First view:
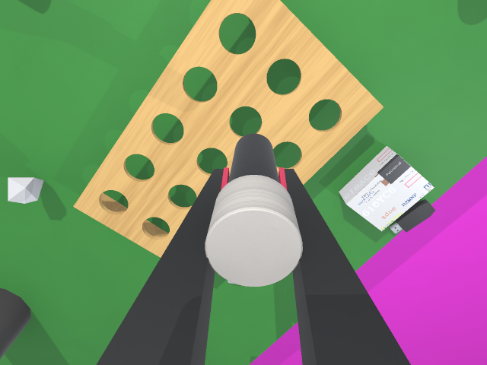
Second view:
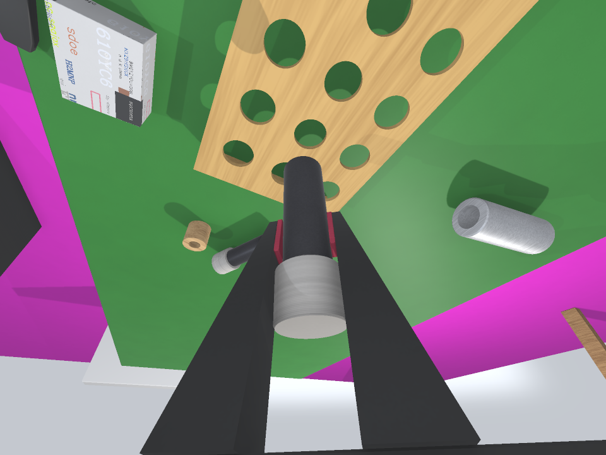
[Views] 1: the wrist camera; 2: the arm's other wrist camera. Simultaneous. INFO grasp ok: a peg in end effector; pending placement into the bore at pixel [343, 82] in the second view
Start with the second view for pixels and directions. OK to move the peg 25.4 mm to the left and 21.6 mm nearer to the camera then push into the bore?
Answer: Not yet. That move goes the wrong way. Move the peg 25.4 mm to the right and 21.6 mm nearer to the camera. Then guide it straight in.
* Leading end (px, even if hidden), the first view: [253, 151]
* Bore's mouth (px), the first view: [212, 162]
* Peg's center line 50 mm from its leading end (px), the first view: [253, 200]
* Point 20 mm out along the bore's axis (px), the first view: [208, 175]
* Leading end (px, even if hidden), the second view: [302, 169]
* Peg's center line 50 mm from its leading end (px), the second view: [307, 256]
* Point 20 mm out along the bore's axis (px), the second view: [348, 100]
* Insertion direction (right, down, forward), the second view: [-0.01, -0.76, 0.64]
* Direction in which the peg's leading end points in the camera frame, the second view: [-0.04, -0.78, 0.62]
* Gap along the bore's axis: 37.2 mm
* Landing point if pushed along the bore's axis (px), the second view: [301, 130]
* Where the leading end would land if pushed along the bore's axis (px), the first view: [253, 129]

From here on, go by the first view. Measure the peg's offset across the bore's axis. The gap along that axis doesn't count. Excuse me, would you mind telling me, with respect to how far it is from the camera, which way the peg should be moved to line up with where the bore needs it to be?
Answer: Farther from the camera

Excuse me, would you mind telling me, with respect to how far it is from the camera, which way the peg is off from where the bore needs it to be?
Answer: Too near the camera
